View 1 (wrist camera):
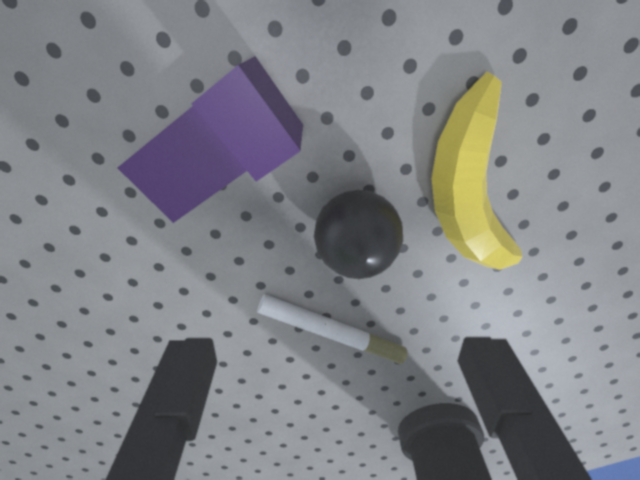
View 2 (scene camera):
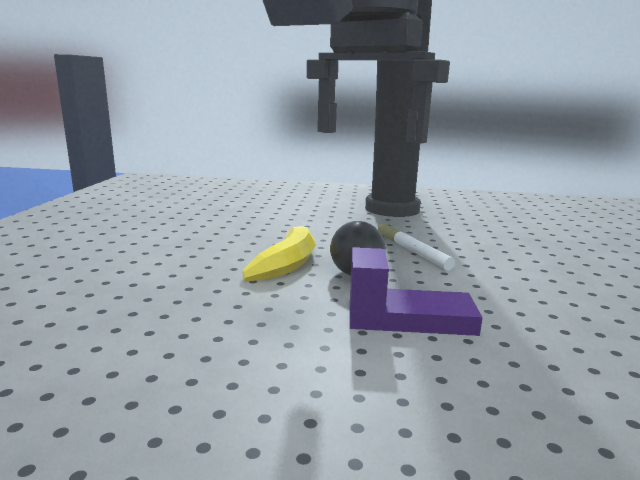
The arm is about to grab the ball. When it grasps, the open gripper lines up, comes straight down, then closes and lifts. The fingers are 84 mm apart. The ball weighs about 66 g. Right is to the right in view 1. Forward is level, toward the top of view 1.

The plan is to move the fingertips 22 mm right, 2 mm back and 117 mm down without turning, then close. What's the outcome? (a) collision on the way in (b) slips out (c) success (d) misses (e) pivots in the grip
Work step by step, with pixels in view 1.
Open fingertips: (295, 207) and (429, 207)
Their height above the table: 35 mm
Way in: clear.
The fingers overlap it by 18 mm from their tips.
They meet a corner or a slope.
That's too steep for friction to hold.
Answer: b
